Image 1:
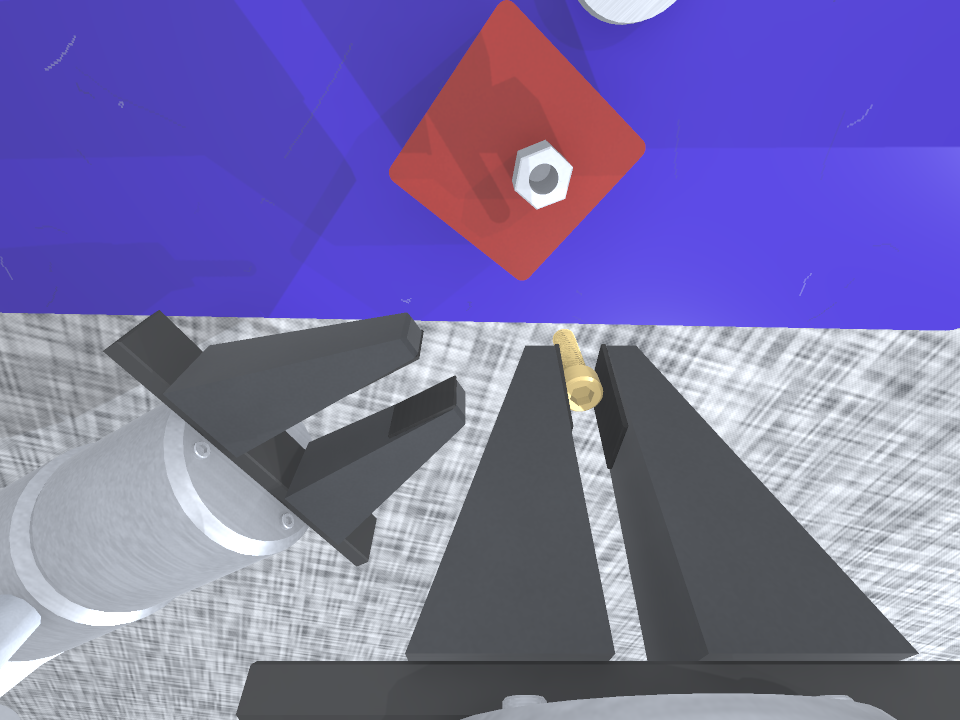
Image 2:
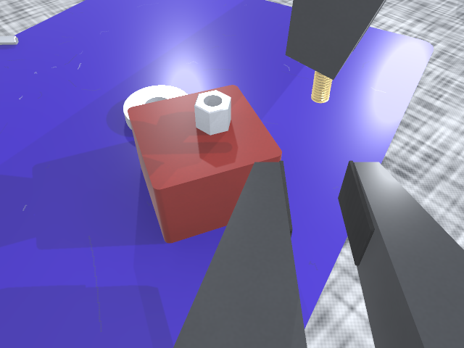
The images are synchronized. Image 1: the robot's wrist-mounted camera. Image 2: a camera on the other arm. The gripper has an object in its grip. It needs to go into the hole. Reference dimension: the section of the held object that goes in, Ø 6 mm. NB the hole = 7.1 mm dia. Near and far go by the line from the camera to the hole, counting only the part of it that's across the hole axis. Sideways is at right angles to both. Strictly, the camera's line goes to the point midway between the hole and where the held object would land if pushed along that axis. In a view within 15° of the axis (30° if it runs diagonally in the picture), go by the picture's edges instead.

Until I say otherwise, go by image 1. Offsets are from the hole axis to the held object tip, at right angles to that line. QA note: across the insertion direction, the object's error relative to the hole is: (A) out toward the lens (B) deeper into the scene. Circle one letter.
B

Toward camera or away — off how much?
37.3 mm away from the camera.

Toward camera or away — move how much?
37.3 mm toward the camera.

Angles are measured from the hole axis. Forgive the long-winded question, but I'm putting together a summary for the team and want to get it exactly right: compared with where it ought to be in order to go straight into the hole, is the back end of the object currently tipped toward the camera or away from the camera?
Toward
